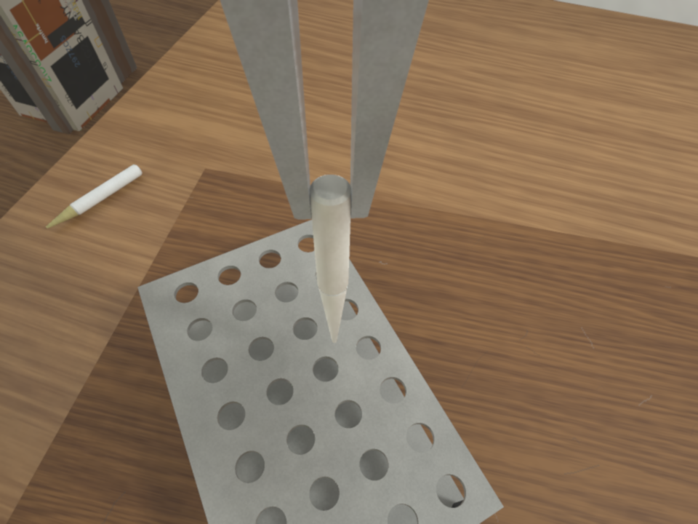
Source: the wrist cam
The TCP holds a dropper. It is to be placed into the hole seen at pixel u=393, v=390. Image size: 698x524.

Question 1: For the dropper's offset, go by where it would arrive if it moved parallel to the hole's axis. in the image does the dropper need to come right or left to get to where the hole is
right
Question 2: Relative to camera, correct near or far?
Near
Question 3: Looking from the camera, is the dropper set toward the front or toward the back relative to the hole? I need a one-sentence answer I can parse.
It is set toward the back.
